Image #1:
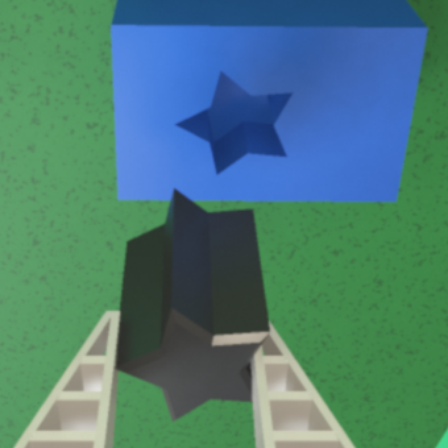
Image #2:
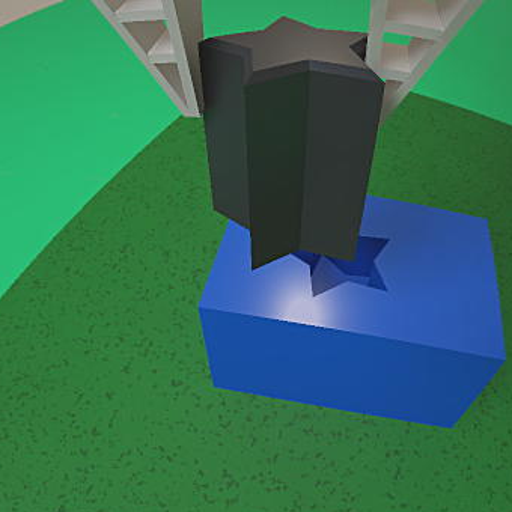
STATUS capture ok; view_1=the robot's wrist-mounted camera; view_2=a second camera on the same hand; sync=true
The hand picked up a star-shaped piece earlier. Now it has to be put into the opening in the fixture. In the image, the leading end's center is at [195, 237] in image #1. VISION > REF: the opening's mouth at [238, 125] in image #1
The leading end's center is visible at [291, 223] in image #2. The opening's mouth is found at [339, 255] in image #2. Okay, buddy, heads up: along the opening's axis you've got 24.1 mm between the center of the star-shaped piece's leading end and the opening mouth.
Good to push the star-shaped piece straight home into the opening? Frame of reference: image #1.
No. Shift the star-shaped piece 1.3 cm right and 1.6 cm towards the camera. Then guide it straight in.
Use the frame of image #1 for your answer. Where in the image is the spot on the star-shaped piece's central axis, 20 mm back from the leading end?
[197, 299]
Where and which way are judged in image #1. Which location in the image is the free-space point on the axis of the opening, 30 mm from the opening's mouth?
[247, 195]
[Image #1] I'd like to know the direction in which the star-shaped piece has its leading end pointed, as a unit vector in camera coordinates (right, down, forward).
[0.00, -0.46, 0.89]
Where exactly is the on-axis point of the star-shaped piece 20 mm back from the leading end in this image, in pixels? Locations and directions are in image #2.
[294, 140]
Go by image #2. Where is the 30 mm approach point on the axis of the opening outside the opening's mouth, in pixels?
[354, 162]
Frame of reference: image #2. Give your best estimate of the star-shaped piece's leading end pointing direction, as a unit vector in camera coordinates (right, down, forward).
[0.04, 0.52, 0.85]
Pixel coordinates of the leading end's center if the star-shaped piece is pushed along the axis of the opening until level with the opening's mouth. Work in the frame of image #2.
[287, 297]
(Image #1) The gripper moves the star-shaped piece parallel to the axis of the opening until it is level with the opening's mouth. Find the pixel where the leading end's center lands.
[194, 178]
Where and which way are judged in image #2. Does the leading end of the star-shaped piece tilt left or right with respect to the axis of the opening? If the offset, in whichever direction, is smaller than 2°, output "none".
none
